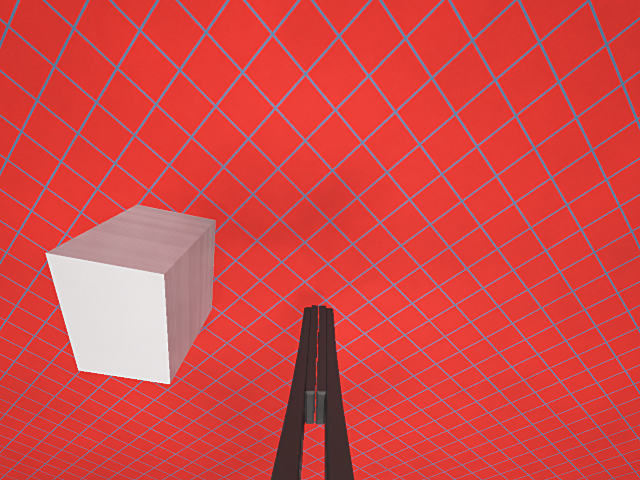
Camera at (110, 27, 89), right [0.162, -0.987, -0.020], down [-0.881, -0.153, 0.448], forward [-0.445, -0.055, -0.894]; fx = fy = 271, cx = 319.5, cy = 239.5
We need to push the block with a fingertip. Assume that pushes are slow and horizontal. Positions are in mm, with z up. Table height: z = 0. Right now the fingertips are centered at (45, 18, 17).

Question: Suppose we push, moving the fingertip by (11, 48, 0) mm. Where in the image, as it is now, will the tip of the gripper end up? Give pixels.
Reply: (175, 271)

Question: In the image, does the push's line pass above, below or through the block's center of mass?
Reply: Above it

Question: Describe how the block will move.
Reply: It slides, and turns counterclockwise by about 20° (seen from above).
